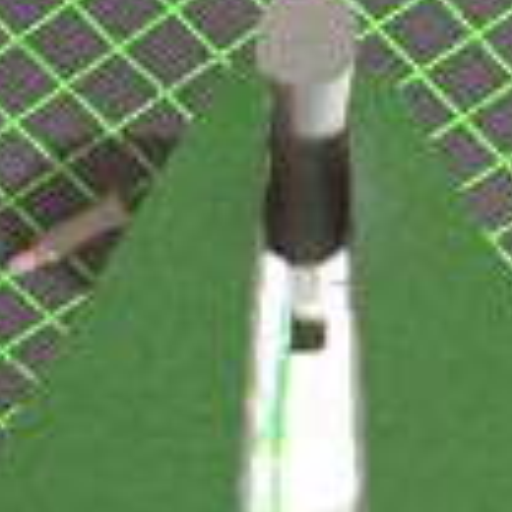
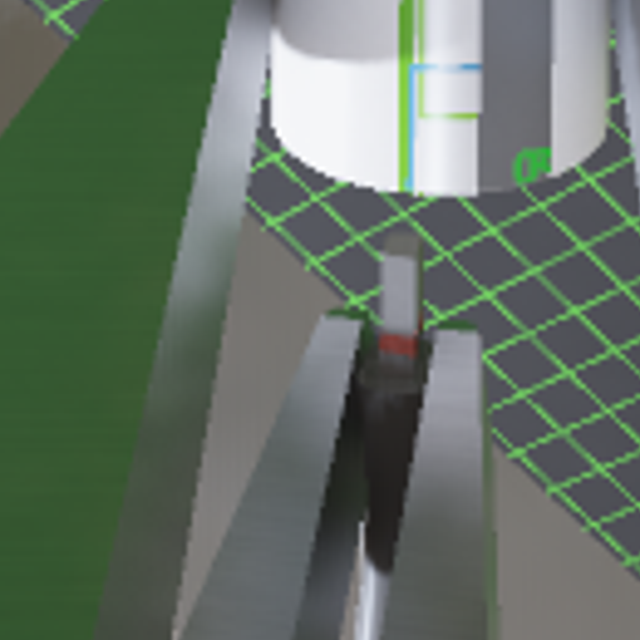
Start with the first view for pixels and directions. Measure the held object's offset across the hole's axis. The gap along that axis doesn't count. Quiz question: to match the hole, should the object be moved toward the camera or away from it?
Away from it
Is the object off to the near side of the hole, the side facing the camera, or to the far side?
near
